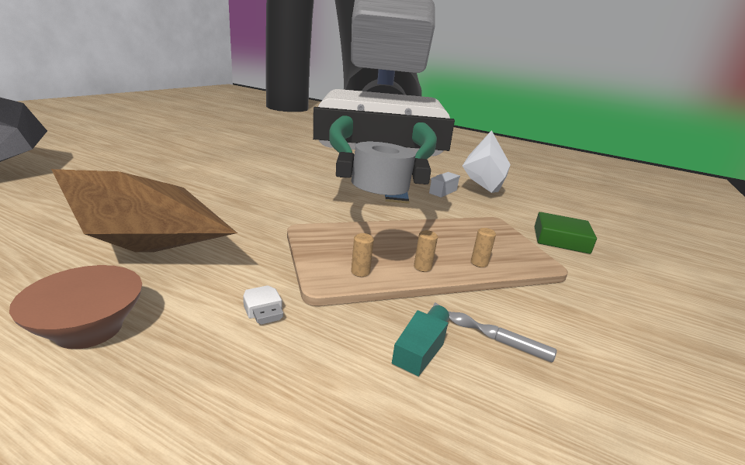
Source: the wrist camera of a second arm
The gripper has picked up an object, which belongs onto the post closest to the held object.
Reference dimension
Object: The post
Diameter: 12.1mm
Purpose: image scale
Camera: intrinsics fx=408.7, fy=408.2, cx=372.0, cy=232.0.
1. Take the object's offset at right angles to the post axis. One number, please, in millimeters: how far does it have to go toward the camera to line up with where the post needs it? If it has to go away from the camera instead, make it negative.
-9.2 mm
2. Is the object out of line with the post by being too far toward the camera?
Yes
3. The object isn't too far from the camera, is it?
No, it isn't.
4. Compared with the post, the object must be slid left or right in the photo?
Left
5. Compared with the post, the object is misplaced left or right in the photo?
Right
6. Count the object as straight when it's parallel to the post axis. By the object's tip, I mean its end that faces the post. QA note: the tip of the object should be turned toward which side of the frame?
Right
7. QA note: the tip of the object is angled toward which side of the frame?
Left
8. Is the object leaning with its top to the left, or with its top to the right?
Top to the right
